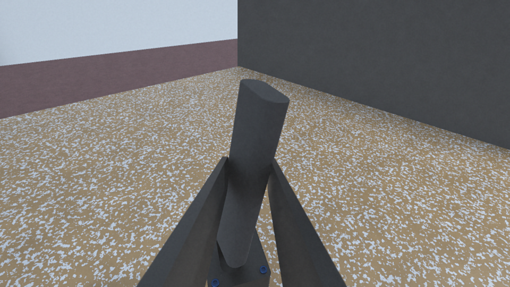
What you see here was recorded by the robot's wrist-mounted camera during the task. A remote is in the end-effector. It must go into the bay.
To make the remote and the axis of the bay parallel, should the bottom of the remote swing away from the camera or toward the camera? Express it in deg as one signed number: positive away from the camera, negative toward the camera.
+2

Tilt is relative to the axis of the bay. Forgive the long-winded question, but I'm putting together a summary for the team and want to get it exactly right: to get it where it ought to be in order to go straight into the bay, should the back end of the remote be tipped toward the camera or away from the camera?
Toward
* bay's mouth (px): (228, 251)
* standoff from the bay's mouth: 9.9 mm

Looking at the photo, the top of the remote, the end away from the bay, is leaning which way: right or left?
right

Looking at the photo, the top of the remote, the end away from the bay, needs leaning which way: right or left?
left
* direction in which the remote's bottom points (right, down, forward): [-0.18, 0.84, 0.50]
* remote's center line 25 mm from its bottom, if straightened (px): (230, 228)

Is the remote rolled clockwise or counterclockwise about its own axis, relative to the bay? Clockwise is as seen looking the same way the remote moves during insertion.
counterclockwise

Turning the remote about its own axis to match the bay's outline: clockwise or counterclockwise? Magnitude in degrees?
11 degrees clockwise

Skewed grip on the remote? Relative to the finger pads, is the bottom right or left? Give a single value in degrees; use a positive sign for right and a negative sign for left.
-8

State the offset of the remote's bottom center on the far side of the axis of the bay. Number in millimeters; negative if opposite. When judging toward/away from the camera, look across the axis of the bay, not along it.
-3.1
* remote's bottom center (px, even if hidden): (231, 248)

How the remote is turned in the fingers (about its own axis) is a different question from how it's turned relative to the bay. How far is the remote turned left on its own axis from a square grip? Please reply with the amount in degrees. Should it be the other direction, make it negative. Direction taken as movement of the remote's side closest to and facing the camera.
-28

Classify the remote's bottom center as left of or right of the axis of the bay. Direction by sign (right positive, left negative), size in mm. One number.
+1.9

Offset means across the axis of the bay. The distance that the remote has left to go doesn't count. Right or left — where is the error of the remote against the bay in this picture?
Right
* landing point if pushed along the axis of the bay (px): (231, 255)

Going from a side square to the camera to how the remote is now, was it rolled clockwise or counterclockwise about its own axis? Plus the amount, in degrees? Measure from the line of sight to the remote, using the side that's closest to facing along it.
33 degrees counterclockwise
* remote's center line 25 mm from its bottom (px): (235, 227)
